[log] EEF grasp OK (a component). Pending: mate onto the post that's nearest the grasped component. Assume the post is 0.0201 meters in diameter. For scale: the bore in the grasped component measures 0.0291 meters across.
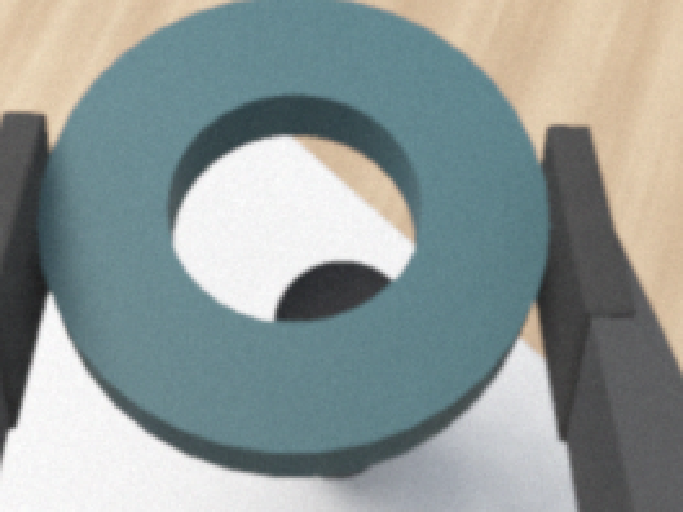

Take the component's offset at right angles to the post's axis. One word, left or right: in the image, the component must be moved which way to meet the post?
right
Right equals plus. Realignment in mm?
7 mm
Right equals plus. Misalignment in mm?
-7 mm
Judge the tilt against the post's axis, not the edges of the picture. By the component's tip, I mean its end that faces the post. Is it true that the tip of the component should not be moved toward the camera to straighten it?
Yes
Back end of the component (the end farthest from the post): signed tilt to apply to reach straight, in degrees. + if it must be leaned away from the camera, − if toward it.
-2°
